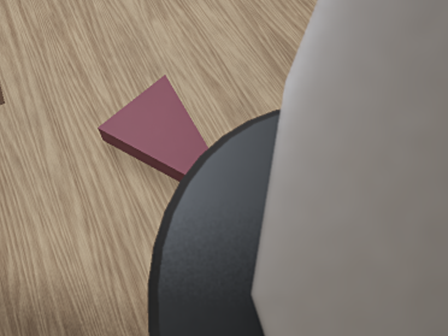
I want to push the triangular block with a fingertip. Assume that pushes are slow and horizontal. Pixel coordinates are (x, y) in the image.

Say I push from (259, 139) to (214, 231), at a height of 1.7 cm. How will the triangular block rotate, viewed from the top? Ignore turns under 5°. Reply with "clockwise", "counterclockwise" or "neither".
clockwise
